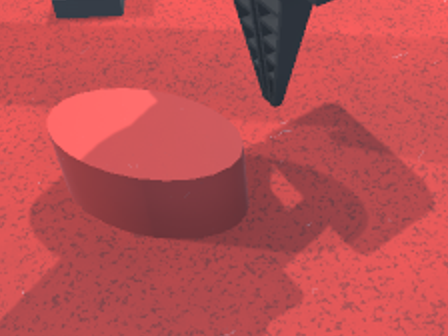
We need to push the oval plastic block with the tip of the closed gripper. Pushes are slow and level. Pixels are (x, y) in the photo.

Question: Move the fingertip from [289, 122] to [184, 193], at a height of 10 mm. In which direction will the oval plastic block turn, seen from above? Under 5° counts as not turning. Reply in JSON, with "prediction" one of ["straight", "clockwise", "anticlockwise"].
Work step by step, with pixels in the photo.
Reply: In the photo, it goes mostly left.
The center of mass is at [150, 162]. Projected to the push's height, it's at [152, 173].
The push's line passes below the center of mass.
Pushing left, below the center of mass, turns it clockwise.
Answer: {"prediction": "clockwise"}
